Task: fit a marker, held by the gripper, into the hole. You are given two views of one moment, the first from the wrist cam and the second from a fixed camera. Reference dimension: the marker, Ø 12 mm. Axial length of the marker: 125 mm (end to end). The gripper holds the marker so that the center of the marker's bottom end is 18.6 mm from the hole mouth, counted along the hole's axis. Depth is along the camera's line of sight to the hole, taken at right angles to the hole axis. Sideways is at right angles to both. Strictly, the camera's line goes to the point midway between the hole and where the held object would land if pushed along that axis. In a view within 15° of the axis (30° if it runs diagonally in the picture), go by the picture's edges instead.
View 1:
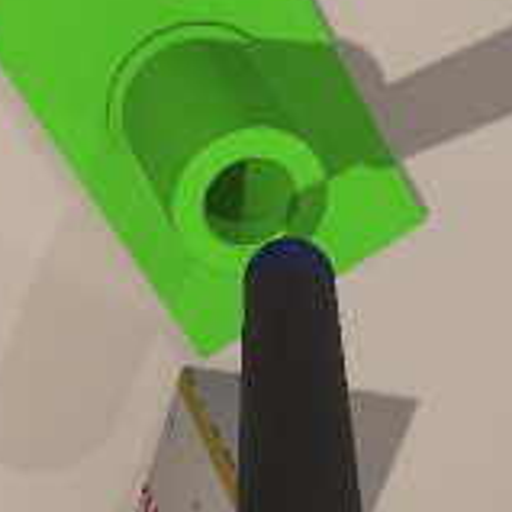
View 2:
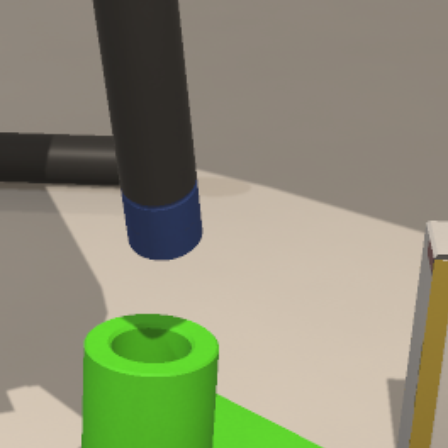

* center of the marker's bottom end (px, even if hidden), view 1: (289, 279)
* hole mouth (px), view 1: (251, 204)
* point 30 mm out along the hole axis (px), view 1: (316, 311)
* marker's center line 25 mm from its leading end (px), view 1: (291, 341)
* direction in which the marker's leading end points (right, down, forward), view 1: [-0.01, -0.44, 0.90]
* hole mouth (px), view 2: (151, 342)
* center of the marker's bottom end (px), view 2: (165, 238)
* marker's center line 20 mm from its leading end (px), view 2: (153, 142)
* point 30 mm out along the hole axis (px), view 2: (159, 172)
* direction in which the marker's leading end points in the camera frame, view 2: [0.16, 0.61, 0.78]
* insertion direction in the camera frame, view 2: [0.00, 0.83, 0.55]
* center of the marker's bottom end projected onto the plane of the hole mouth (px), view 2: (160, 342)
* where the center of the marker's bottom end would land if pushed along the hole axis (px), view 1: (250, 214)

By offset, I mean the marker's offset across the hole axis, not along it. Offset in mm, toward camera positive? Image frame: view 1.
-1.3 mm

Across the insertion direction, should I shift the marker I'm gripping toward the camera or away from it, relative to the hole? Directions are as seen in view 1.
I should shift it toward the camera.

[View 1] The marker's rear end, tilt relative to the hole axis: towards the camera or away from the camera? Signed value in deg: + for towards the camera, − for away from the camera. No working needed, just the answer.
+19

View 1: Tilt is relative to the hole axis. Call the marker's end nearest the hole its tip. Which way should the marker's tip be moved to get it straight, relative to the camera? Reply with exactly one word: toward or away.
toward

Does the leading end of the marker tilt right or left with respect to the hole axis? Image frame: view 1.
right

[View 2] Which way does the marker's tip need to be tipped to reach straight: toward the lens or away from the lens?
Toward the lens, by 19°.

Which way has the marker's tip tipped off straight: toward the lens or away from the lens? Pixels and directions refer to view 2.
Away from the lens, by 19°.
